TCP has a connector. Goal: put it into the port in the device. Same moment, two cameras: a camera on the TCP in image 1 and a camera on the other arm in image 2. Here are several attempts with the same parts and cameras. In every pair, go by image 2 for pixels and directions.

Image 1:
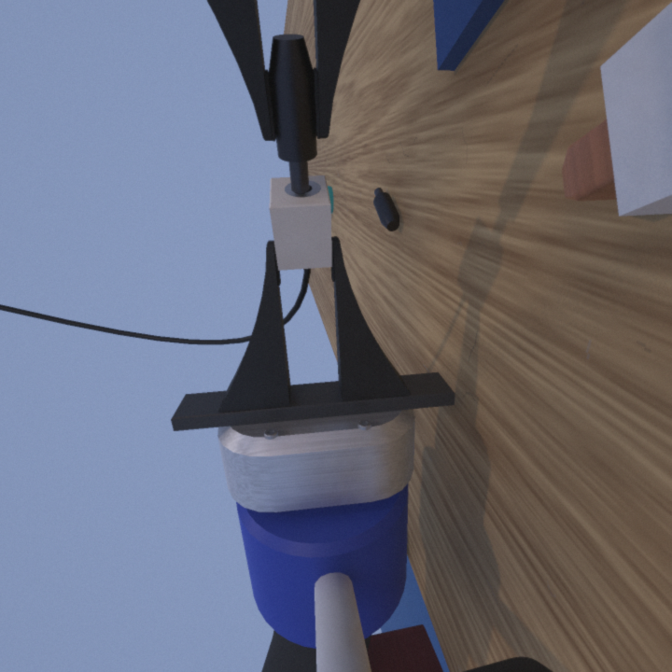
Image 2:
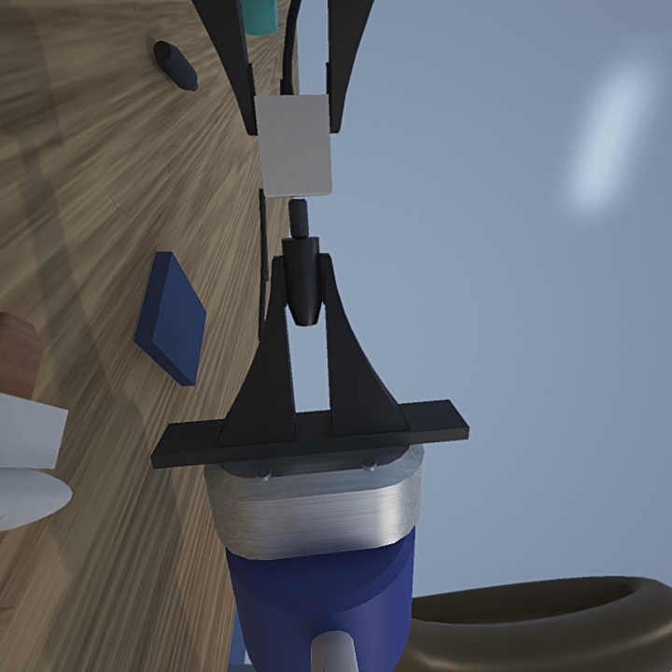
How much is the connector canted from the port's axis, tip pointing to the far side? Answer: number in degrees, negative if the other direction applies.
0
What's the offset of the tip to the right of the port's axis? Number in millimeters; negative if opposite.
0.7
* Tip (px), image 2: (297, 198)
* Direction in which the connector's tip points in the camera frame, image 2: [-0.04, -0.94, -0.34]
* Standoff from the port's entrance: 0.7 mm

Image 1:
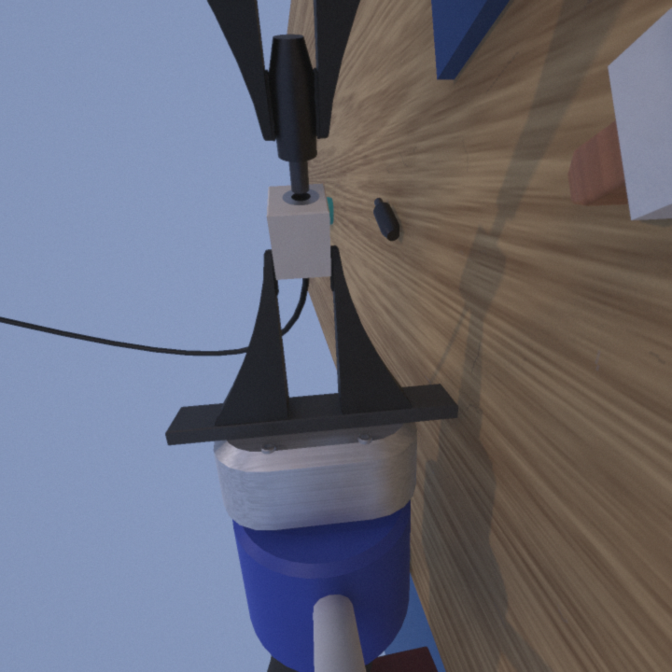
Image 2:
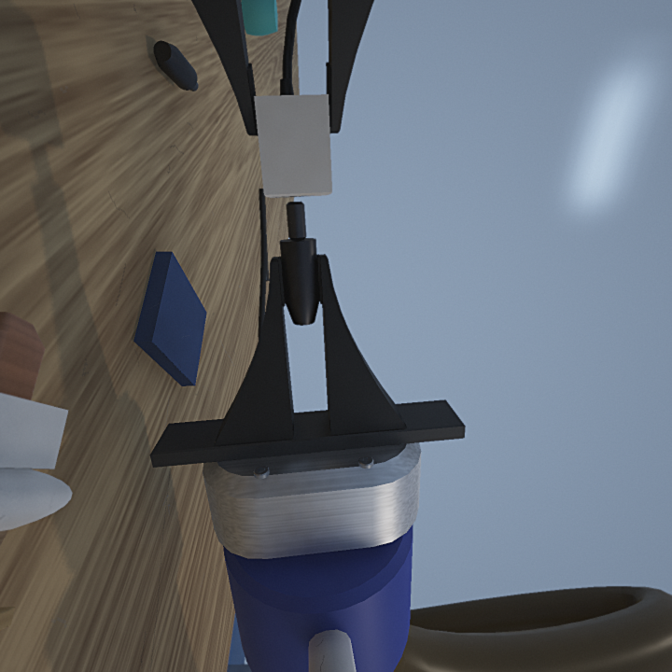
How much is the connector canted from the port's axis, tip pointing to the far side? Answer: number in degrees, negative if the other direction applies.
0
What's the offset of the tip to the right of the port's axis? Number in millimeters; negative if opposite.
0.0
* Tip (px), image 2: (294, 201)
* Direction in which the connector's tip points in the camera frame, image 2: [-0.04, -0.94, -0.34]
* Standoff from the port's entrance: 1.4 mm

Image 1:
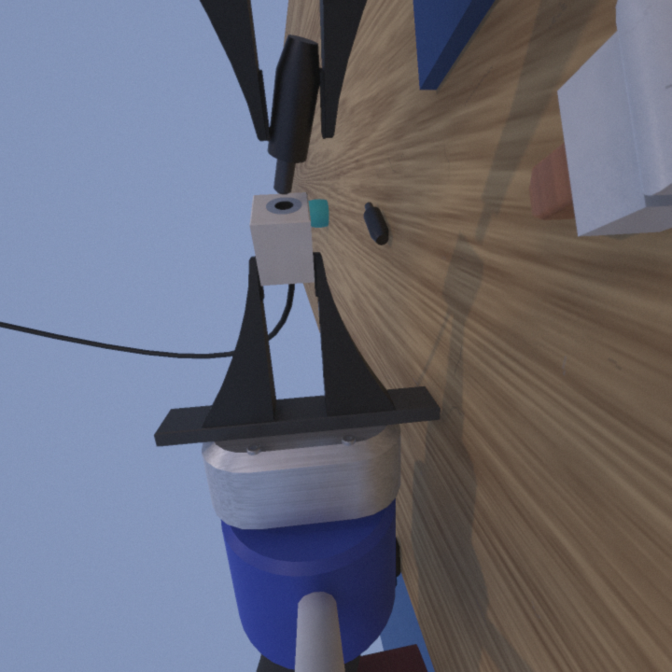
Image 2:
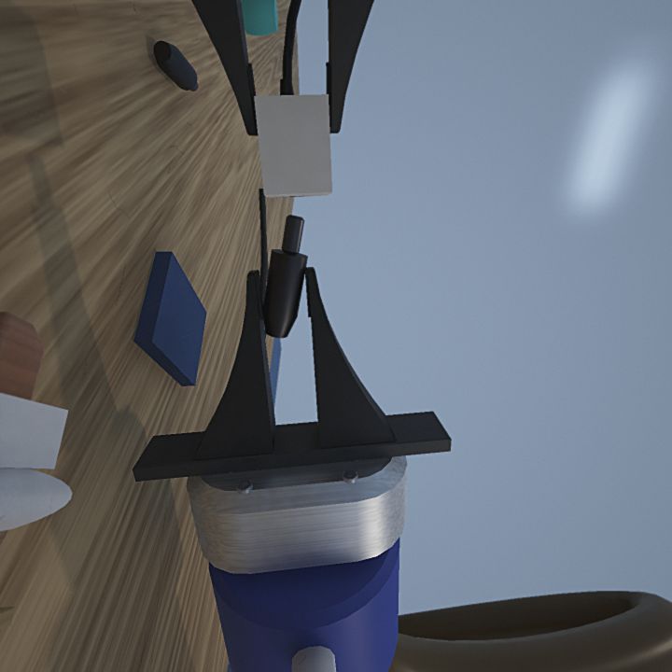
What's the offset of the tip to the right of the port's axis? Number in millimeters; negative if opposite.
0.0
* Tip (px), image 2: (295, 215)
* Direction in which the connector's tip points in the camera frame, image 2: [0.20, -0.93, -0.31]
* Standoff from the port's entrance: 5.4 mm

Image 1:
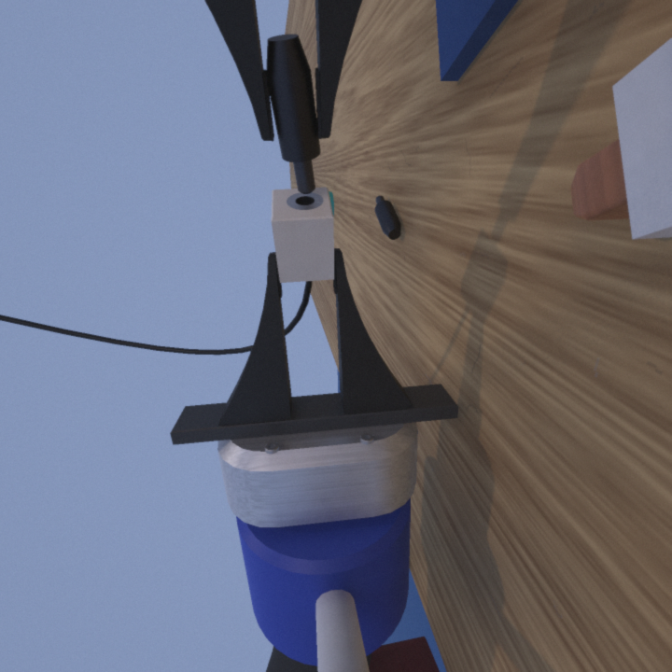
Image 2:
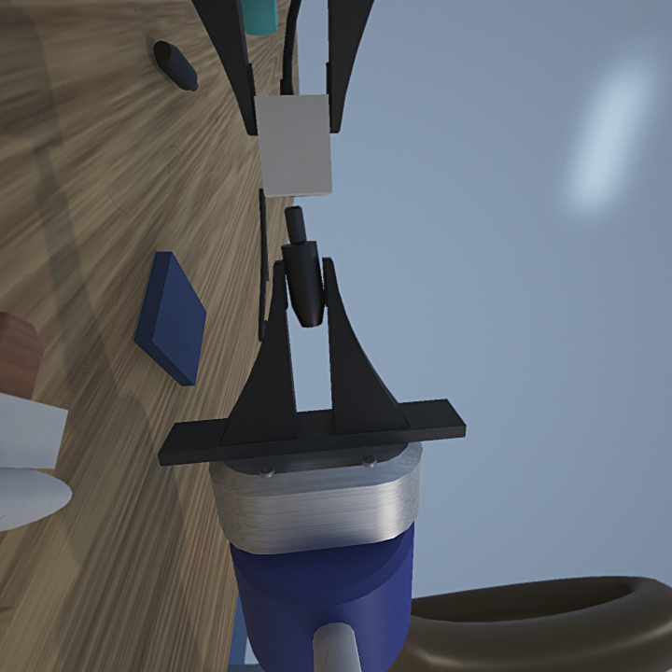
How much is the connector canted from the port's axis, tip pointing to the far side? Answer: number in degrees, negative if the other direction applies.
0
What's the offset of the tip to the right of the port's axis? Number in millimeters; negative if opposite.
-0.8
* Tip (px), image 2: (292, 206)
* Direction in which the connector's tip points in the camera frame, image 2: [-0.13, -0.93, -0.35]
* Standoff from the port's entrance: 2.7 mm

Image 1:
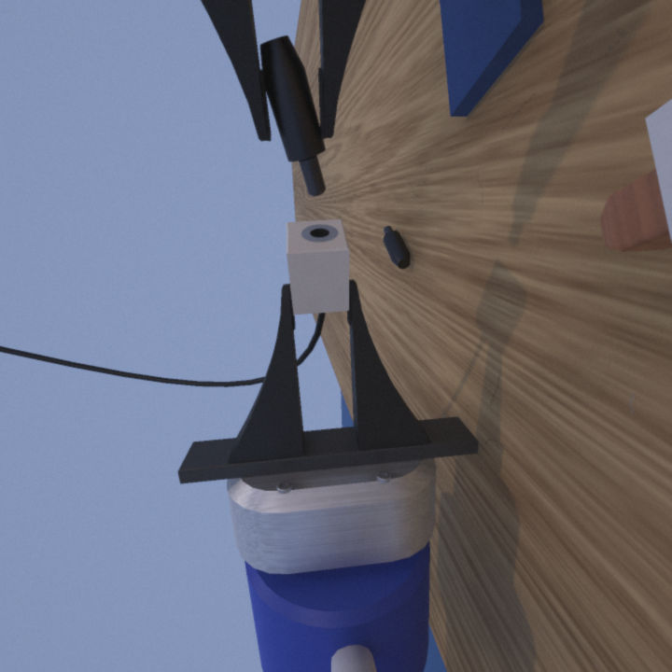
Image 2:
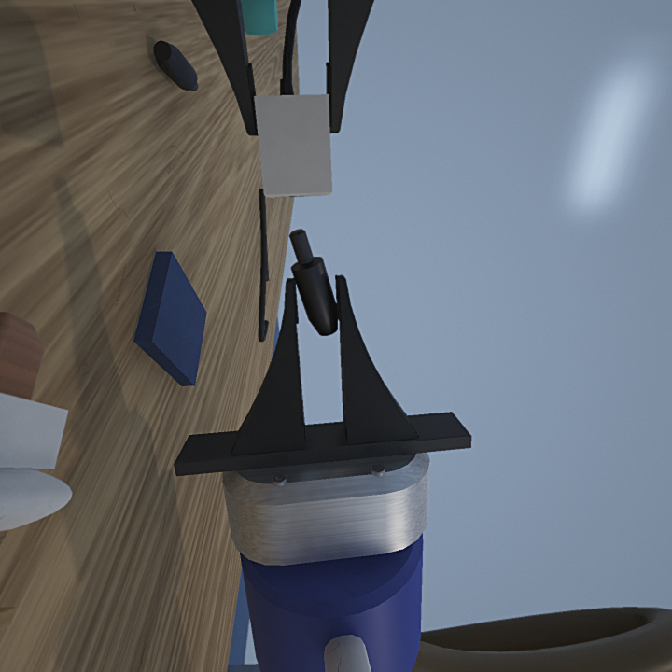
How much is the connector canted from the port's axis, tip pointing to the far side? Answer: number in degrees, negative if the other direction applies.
-9
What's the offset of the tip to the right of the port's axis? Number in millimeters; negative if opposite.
-0.2
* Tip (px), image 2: (296, 230)
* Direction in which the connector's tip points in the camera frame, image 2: [-0.26, -0.84, -0.48]
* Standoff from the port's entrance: 10.1 mm
